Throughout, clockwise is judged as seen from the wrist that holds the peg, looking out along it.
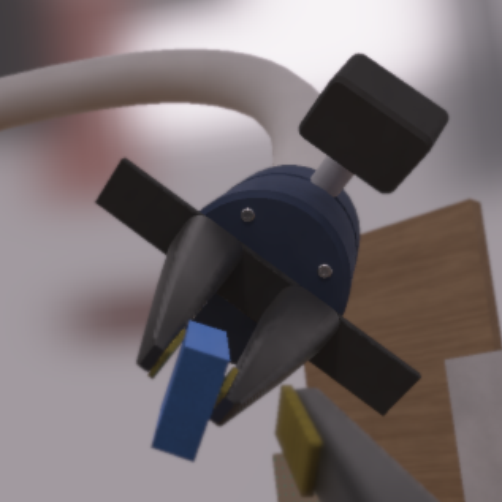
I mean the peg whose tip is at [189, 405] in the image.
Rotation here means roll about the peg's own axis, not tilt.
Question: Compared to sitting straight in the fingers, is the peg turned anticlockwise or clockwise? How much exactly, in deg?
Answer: 19 degrees clockwise
